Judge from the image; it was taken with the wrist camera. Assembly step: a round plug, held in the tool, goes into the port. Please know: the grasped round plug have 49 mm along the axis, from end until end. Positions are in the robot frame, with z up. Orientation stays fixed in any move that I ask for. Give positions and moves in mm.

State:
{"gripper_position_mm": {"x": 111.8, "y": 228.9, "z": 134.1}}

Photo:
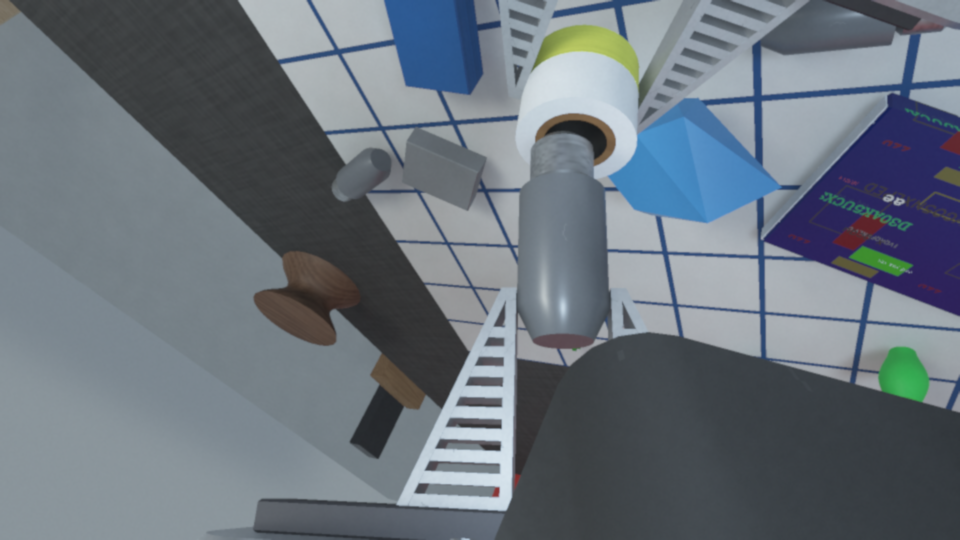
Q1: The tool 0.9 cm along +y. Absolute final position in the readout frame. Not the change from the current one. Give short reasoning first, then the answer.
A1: Now at {"x": 111.8, "y": 228.9, "z": 134.1}
Move by {"x": 0.0, "y": 9.0, "z": 0.0}
x: 111.8 + 0.0 = 111.8
y: 228.9 + 9.0 = 237.9
z: 134.1 + 0.0 = 134.1
=> {"x": 111.8, "y": 237.9, "z": 134.1}
